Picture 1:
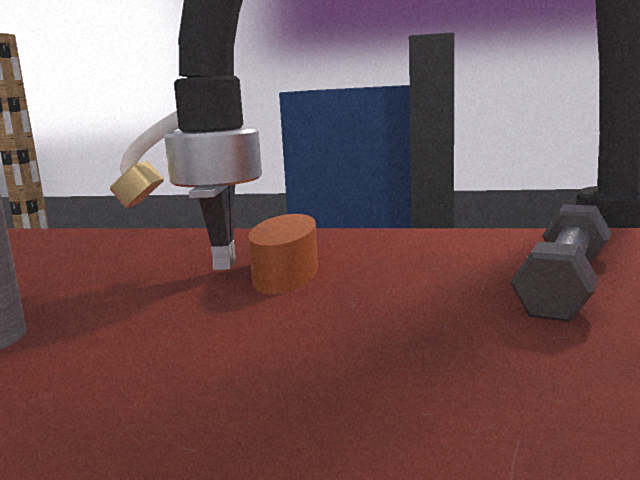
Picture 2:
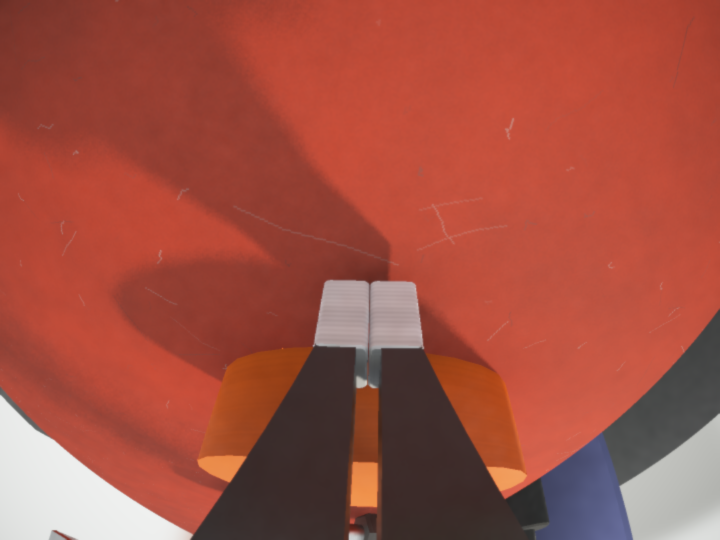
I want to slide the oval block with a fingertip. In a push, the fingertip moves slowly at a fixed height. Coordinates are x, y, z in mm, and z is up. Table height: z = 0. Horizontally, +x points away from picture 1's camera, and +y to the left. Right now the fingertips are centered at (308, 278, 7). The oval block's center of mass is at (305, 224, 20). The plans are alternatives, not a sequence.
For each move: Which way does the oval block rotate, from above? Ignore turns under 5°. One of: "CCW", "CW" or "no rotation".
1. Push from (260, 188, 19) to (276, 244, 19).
CW
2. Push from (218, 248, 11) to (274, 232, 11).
no rotation
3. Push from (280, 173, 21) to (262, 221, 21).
CW
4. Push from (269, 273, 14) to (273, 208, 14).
CCW
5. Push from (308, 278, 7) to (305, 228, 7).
no rotation
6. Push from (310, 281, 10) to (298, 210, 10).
CCW
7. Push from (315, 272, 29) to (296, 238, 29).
CCW
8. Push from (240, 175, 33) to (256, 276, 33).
CW
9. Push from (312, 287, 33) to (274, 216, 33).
CCW
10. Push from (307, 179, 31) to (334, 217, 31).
CCW
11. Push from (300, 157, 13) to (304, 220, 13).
no rotation
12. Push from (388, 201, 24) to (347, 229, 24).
CCW
